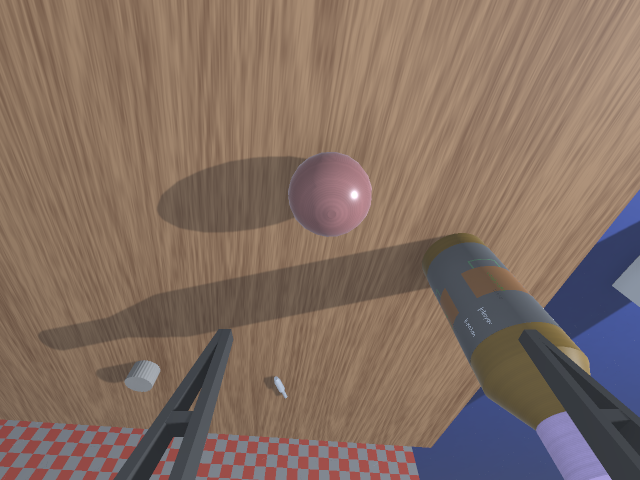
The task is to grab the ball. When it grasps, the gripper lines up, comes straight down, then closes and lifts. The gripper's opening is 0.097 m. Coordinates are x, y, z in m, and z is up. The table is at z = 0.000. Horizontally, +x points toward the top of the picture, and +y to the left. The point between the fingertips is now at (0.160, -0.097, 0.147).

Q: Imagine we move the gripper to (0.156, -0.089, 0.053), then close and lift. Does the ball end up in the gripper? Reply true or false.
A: false
